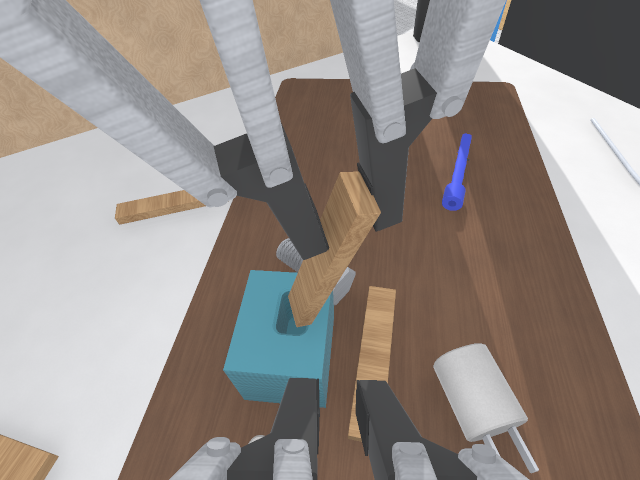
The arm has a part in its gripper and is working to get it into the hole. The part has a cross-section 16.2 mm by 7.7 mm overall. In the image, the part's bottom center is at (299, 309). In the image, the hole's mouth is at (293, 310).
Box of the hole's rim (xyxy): [275, 289, 310, 333]
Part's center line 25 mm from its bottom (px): (312, 285)
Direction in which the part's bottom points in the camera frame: [-0.25, 0.56, 0.79]
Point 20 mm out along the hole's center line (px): (288, 288)
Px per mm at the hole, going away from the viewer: 1.8
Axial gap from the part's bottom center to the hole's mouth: 3 mm
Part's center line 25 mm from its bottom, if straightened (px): (294, 280)
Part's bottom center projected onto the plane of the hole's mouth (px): (300, 312)

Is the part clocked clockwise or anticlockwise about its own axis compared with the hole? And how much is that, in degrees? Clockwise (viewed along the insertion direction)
24° anticlockwise

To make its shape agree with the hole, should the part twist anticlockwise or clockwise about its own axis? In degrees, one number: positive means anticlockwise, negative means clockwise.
-24

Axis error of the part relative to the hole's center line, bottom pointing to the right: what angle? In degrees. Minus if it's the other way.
-16

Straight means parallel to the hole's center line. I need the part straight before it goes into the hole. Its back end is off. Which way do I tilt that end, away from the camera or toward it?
Away from the camera.

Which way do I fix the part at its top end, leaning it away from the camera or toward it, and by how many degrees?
Away from the camera, 8°

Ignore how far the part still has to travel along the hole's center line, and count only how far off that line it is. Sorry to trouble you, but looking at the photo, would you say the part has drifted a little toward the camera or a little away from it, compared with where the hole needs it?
toward
